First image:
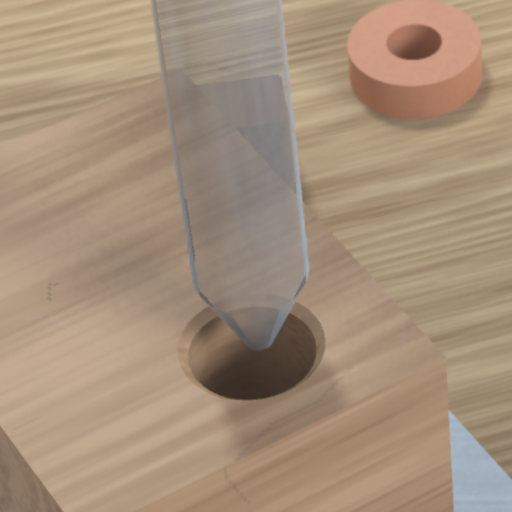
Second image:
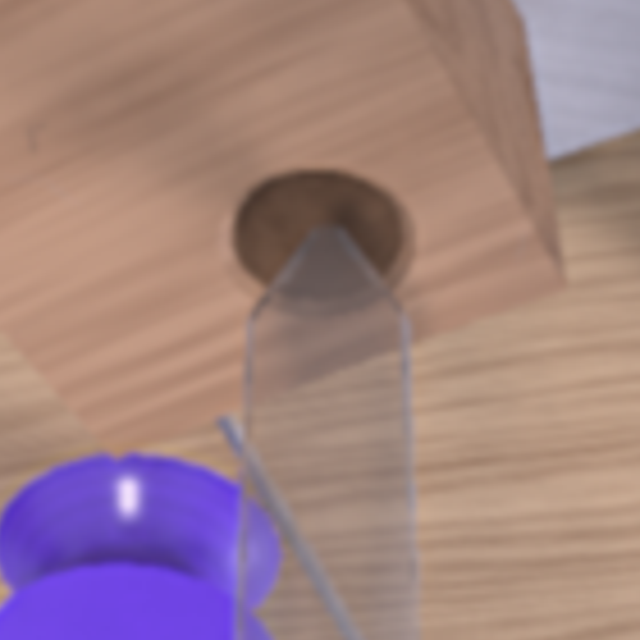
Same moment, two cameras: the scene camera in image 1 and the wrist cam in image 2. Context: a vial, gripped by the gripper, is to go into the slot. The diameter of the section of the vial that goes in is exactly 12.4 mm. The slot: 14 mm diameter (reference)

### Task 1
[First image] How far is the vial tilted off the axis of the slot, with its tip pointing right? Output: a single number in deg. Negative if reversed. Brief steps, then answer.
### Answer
Tip at (259, 339)
30 mm back along its center line: (234, 145)
If it were straight, that would be at (234, 132)
The difference has a component of 1.9 px left
At about 9.97 px/mm, that's 1.9 / 9.97 = 0.2 mm
Its back end leans asin(0.2 / 30) = 0° that way
Final answer: 0

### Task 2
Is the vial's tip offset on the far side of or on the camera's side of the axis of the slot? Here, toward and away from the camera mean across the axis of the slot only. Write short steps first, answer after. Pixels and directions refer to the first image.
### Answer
The first image: tip at (259, 339), slot at (251, 346)
The second image: tip at (328, 239), slot at (317, 243)
Let g be the gap along the axis, d the offset away from the first image's camera, and s the offset to the right in the first image
s ≈ 0.9 mm
In the first image it looks 0.6 mm out along the axis: 0.7 g + 0.72 d = 0.6
In the second image it looks -0.4 mm out along the axis: 0.61 g - 0.79 d - 0.03 s = -0.4
Solving: g = 0.2 mm, d = 0.6 mm
Final answer: far side

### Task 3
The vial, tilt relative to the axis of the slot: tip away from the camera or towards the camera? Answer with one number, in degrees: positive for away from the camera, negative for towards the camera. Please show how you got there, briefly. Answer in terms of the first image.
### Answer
If it were straight, the vial would be seen about 44° from end-on
It's seen about 41° from end-on
Its back end leans 44 - 41 = 3° towards the camera, so its tip points away from the camera
Final answer: +3
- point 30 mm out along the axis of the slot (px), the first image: (226, 139)
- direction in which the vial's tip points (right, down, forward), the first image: [0.05, 0.67, 0.74]
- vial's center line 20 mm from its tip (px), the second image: (328, 414)
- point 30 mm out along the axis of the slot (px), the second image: (316, 502)
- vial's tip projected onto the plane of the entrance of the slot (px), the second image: (328, 237)
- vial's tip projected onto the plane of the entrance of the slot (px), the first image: (259, 341)
